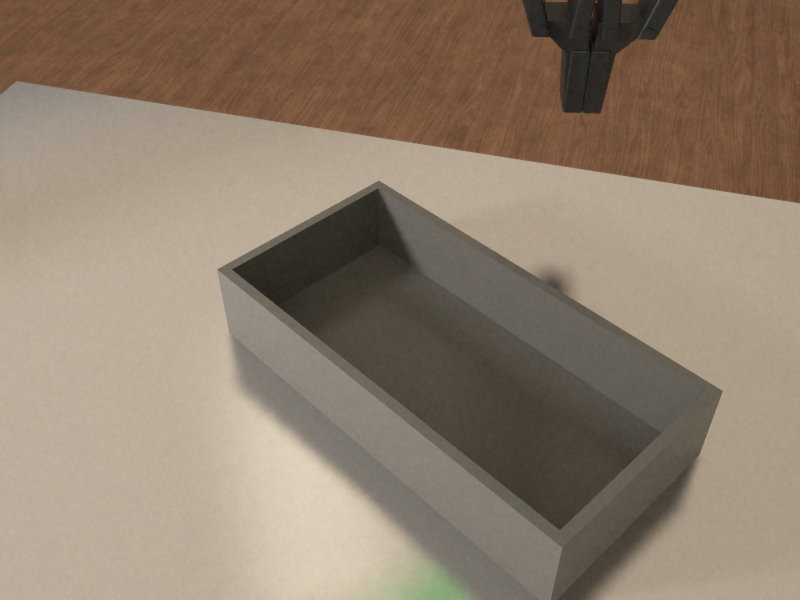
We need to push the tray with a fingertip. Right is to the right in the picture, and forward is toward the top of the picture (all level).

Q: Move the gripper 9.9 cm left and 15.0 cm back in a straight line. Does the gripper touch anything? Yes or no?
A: No
